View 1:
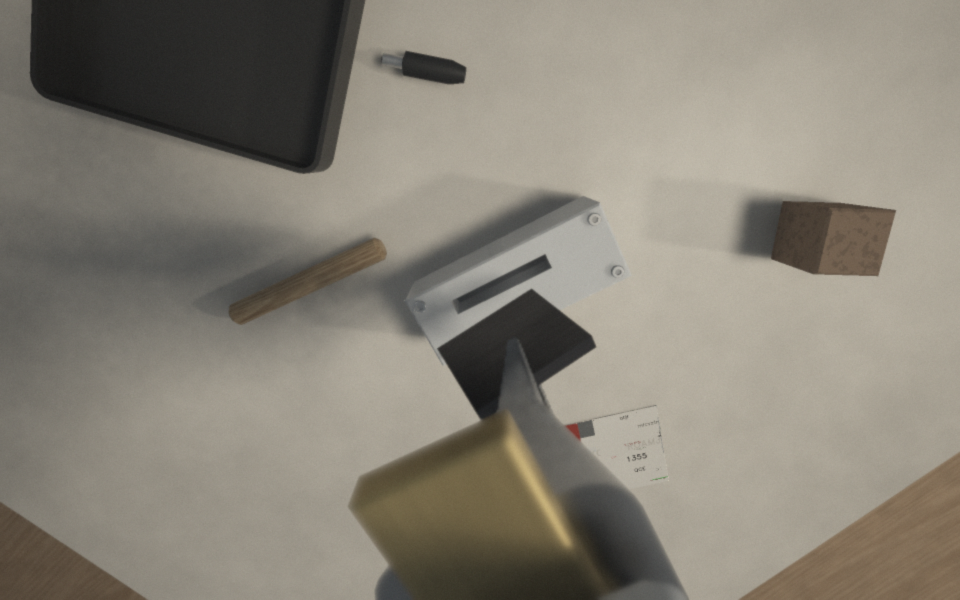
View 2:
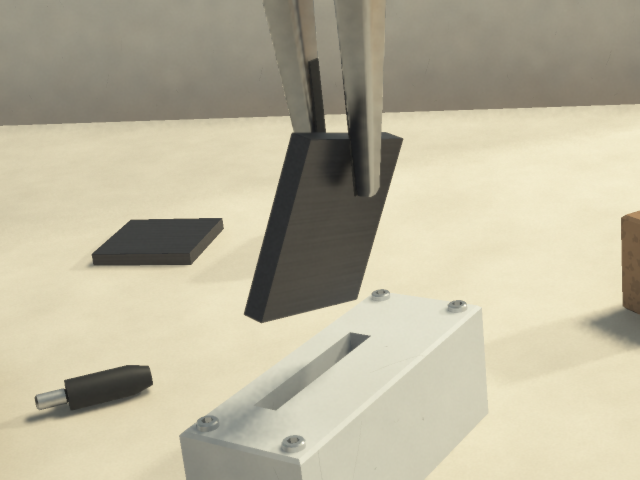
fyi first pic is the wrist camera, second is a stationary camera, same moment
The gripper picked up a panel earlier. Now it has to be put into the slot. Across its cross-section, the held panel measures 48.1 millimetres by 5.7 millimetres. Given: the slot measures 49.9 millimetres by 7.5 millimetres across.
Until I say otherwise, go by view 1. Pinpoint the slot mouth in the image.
(500, 284)

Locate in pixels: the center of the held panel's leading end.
(487, 322)

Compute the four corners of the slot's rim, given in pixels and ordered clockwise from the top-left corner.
(450, 301), (545, 253), (552, 268), (457, 314)

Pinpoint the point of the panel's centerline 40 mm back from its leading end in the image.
(528, 368)

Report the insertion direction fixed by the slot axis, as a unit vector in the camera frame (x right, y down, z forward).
[0.00, -0.29, 0.96]

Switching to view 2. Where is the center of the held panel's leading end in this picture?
(303, 307)

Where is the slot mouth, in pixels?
(315, 368)

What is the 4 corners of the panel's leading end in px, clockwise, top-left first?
(243, 315), (340, 292), (356, 300), (261, 323)

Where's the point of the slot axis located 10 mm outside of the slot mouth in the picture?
(311, 336)

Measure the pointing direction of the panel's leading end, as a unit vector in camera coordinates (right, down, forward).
[-0.26, 0.93, 0.24]

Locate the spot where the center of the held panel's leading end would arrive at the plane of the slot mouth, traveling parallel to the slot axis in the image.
(313, 388)

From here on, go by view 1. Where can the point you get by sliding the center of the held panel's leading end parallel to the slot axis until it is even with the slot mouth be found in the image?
(486, 305)

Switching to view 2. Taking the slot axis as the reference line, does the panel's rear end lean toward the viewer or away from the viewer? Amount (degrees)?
Away, 4°

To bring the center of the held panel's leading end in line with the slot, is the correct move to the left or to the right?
Right

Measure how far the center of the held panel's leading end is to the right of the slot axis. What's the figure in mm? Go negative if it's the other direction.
-1.2

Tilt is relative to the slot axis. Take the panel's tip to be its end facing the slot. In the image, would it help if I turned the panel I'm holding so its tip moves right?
Yes

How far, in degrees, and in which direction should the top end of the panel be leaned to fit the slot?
21° to the left

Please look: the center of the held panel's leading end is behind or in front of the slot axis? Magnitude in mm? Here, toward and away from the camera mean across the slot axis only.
In front, 12.3 mm

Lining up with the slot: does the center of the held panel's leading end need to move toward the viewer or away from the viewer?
Away

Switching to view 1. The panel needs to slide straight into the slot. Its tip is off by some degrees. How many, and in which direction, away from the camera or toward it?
9 degrees, toward the camera.

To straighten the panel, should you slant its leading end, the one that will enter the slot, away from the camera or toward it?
away

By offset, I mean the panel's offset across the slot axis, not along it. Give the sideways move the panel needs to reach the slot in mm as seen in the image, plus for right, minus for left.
+7.6 mm
